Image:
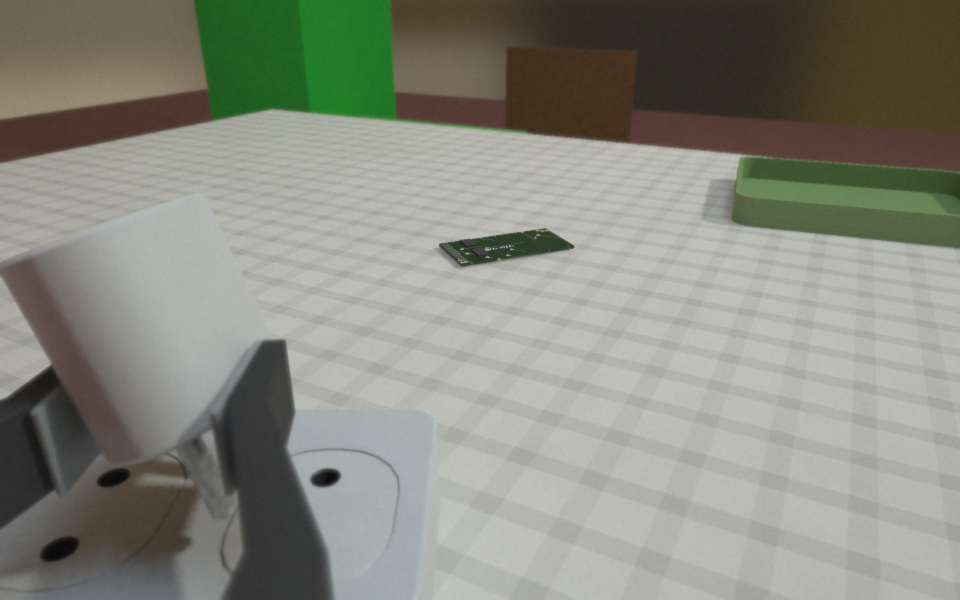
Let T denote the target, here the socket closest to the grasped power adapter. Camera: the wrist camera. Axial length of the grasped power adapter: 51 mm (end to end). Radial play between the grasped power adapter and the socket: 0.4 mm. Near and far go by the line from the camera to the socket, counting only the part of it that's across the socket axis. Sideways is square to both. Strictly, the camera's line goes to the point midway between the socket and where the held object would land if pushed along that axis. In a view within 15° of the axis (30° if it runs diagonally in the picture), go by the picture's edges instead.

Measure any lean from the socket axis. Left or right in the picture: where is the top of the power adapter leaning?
Left
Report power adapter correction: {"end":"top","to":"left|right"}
{"end":"top","to":"right"}
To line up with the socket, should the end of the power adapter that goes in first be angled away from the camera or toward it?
away
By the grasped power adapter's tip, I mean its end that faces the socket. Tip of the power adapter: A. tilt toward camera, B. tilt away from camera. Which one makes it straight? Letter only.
B
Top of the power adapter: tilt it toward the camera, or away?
Toward
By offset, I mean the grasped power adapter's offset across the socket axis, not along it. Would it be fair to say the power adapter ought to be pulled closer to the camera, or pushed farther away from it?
pulled
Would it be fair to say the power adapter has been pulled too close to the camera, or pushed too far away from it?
pushed
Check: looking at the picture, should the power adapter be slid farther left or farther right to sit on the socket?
Farther right
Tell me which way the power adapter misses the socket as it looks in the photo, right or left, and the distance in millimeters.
Left, 11.1 millimeters
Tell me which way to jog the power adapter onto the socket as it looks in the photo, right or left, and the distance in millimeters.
Right, 11.1 millimeters
